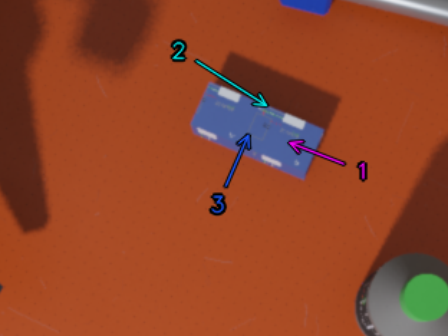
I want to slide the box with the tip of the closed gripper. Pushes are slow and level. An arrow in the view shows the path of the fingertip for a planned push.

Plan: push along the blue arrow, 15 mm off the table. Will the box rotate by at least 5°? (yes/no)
yes
